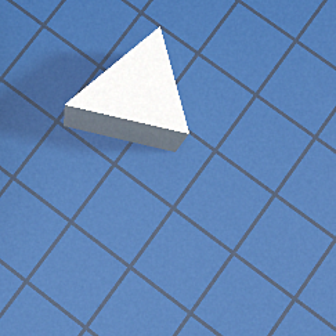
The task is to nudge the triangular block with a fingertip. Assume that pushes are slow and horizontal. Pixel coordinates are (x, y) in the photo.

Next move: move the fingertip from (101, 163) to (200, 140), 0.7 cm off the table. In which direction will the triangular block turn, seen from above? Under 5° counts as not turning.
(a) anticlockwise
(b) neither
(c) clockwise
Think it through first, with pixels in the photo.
In the photo, it goes mostly right.
The center of mass is at (133, 99). Projected to the push's height, it's at (130, 106).
The push's line passes below the center of mass.
Pushing right, below the center of mass, turns it counterclockwise.
Answer: a
